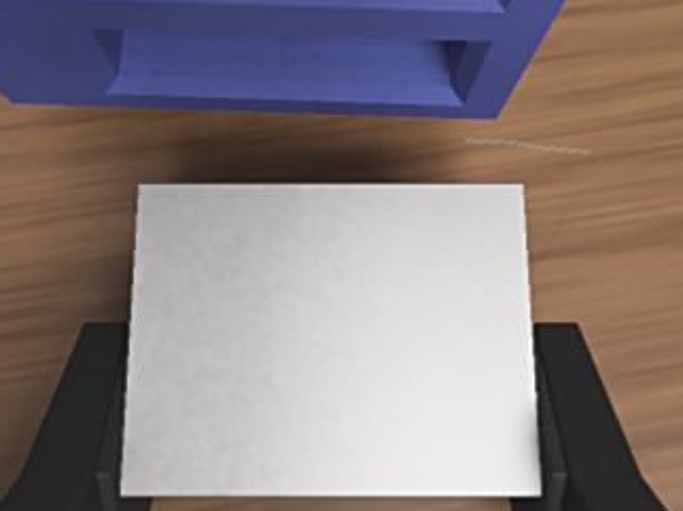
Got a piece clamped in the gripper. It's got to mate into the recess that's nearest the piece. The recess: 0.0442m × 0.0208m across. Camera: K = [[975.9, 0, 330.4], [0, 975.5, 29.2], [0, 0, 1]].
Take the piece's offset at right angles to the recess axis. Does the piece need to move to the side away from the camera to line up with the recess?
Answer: No

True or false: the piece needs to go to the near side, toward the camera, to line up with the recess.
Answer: True

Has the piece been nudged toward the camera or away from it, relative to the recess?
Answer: Away from it

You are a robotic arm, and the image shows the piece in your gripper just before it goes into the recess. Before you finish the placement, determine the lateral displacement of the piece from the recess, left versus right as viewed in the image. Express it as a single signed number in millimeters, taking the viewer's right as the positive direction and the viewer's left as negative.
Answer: +6.9 mm

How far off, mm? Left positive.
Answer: -6.9 mm

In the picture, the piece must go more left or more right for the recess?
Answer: More left

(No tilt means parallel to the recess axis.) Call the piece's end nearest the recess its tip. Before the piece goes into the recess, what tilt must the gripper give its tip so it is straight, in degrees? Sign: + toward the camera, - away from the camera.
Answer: -3°

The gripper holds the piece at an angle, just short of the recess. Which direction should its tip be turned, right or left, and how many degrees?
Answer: Right, 2 degrees

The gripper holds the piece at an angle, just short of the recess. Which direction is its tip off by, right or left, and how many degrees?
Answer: Left, 2 degrees
